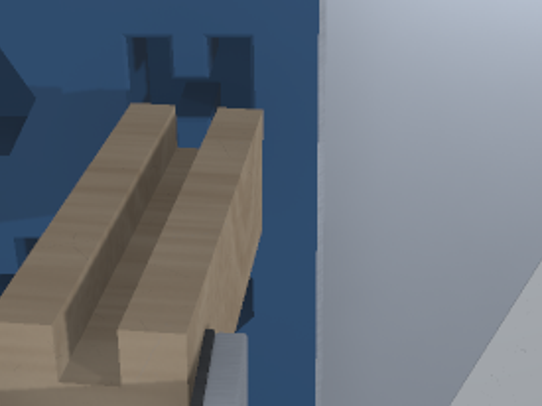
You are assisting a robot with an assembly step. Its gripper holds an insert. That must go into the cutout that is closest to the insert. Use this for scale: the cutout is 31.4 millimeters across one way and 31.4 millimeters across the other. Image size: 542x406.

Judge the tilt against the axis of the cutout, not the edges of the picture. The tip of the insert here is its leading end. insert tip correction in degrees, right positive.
-4
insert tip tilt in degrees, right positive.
4
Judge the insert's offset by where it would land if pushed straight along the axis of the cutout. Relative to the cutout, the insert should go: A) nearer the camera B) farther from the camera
A
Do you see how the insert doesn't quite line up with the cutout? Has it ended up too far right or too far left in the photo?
It's ended up too far right.
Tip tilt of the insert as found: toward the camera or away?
As found, the tip is tilted 2° toward the camera.
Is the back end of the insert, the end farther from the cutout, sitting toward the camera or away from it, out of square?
Away from it
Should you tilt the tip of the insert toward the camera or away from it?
away
